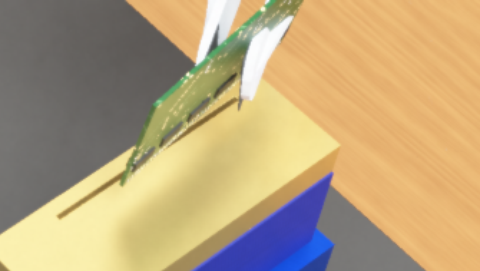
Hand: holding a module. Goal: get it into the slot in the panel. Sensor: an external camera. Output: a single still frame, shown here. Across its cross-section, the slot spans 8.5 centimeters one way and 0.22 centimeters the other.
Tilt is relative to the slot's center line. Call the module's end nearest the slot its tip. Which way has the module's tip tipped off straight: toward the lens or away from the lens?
Away from the lens, by 9°.
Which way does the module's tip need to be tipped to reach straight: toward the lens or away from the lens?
Toward the lens, by 9°.
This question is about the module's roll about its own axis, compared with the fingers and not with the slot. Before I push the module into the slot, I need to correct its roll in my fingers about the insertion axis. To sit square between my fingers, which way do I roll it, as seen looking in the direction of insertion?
Counterclockwise
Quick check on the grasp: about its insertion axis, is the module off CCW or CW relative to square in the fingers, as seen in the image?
CW
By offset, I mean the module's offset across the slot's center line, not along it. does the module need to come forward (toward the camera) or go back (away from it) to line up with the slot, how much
forward, 11.5 mm
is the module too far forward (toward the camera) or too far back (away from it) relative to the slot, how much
too far back, 11.5 mm
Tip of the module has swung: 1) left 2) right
1
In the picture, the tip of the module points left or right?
left
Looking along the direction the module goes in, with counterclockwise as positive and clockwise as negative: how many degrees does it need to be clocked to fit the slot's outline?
-7°
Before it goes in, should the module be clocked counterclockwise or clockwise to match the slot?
clockwise
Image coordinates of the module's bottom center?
(201, 112)
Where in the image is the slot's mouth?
(149, 156)
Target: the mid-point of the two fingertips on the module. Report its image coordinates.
(222, 84)
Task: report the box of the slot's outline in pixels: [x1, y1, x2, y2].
[58, 97, 236, 217]
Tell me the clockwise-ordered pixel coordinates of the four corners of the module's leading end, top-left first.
(122, 181), (273, 44), (277, 47), (126, 184)
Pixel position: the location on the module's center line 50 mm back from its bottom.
(239, 33)
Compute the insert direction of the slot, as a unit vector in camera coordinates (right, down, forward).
[0.01, 0.50, 0.86]
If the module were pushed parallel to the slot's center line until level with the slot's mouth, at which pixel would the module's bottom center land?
(196, 137)
